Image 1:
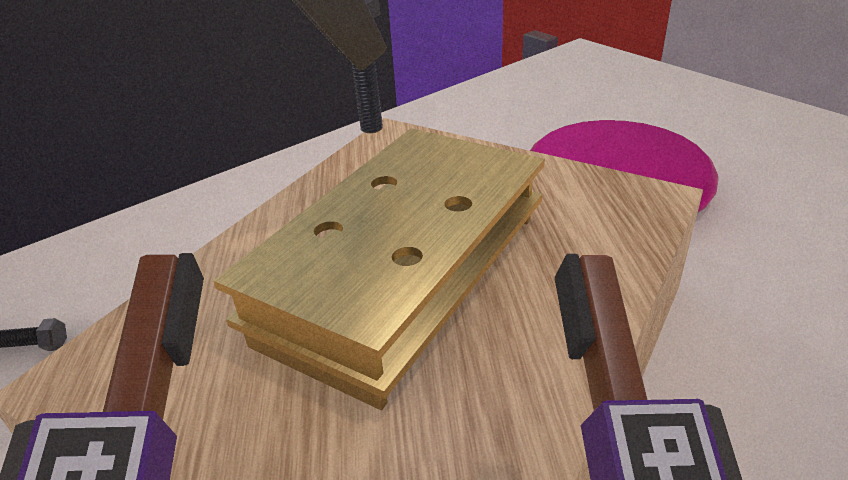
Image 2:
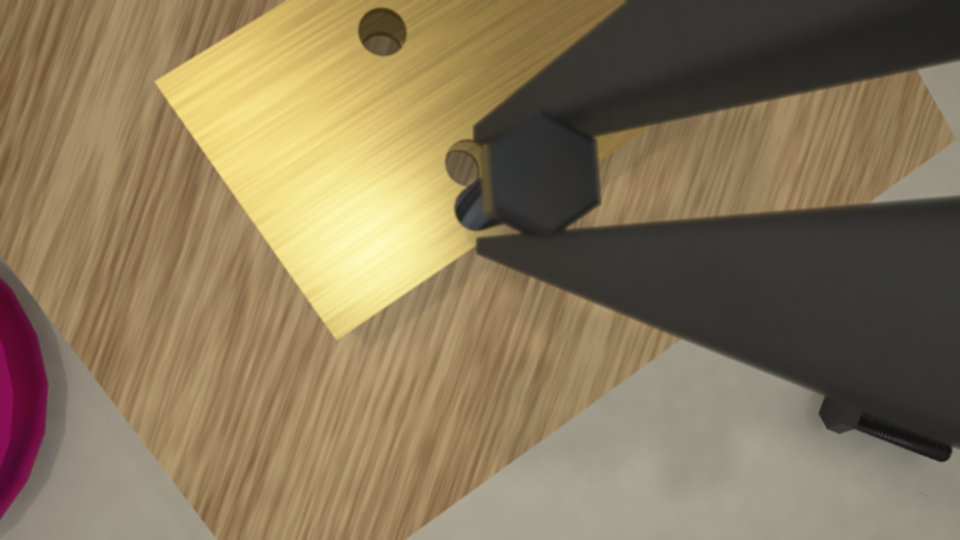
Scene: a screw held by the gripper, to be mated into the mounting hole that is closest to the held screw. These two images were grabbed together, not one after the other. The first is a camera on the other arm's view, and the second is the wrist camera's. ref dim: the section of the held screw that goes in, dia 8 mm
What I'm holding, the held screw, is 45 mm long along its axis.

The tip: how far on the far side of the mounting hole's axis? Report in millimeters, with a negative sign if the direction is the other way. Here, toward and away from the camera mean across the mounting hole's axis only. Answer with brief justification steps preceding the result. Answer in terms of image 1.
Tip at [371, 128], mounting hole at [384, 182]
Gap along the axis ≈ 16.6 mm
Pushed straight in, it lands at [376, 169]
Its miss has a component of 13.8 px farther from the camera
Scale that way ≈ 1.42 px/mm
Offset = 13.8 / 1.42 = 9.7 mm
=> 9.7

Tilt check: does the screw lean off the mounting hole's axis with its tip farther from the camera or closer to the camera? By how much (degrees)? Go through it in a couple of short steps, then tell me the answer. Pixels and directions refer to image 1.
If it were straight, the screw would be seen about 64° from end-on
It's seen about 62° from end-on
Its back end leans 64 - 62 = 2° closer to the camera, so its tip points farther from the camera
=> farther, 2 degrees
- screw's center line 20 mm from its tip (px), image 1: [364, 74]
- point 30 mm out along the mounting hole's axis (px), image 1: [375, 103]
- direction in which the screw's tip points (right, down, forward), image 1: [0.06, 0.79, 0.62]
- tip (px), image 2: [475, 208]
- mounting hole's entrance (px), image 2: [468, 162]
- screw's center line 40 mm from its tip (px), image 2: [535, 179]
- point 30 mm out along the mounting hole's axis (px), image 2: [495, 139]
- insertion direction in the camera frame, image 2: [-0.15, -0.03, 0.99]
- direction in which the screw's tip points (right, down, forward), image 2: [-0.18, 0.00, 0.98]
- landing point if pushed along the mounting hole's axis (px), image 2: [463, 213]

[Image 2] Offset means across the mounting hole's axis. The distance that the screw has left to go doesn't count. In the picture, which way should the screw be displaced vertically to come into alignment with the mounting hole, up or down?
Up

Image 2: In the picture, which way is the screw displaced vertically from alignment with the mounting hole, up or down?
Down
